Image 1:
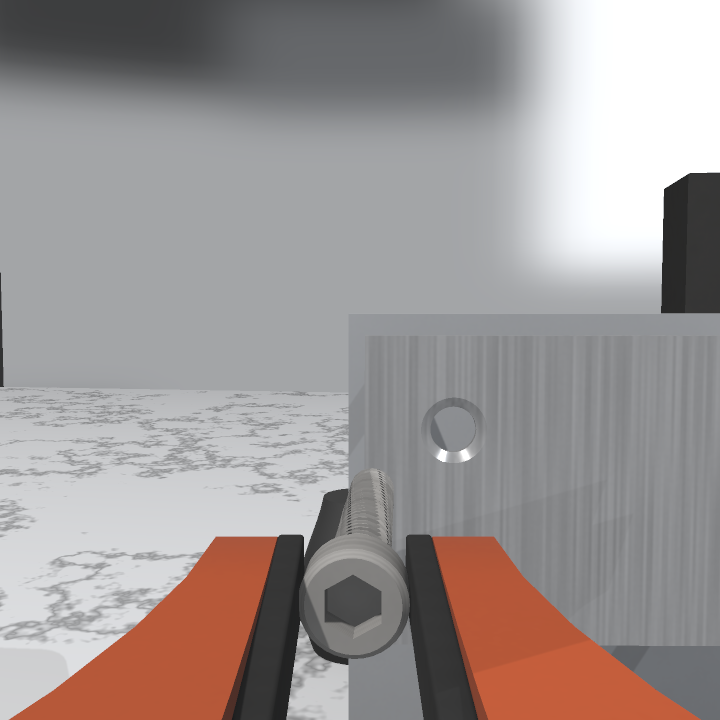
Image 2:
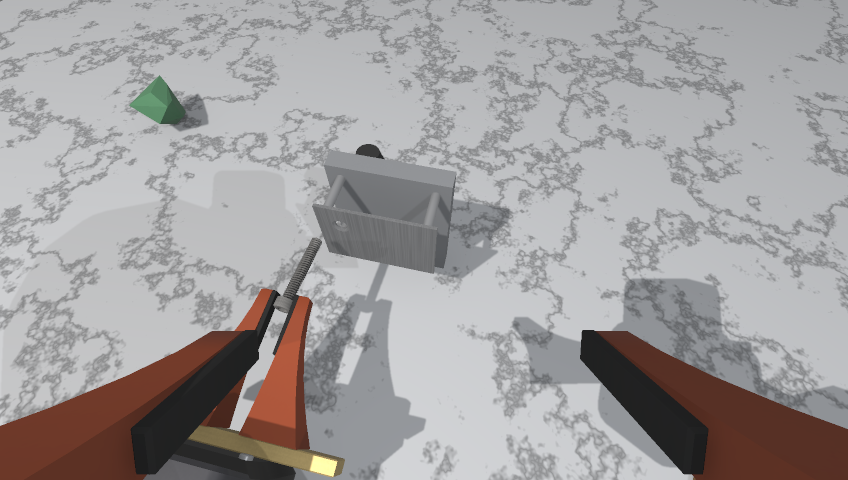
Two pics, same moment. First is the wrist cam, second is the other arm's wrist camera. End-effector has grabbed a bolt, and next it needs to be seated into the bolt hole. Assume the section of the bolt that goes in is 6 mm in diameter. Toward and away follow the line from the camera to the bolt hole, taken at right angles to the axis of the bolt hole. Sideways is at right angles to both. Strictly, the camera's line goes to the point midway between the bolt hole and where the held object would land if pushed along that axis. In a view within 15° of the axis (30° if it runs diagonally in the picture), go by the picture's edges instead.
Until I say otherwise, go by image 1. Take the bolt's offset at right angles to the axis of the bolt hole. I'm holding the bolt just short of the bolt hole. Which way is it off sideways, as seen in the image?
Left.

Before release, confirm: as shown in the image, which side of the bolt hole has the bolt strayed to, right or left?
Left

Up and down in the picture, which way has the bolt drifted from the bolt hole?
Down

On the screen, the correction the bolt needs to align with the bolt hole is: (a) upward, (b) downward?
(a) upward

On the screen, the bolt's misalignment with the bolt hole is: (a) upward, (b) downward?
(b) downward

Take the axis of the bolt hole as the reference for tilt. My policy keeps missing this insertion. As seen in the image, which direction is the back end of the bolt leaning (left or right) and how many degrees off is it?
Left, 3 degrees
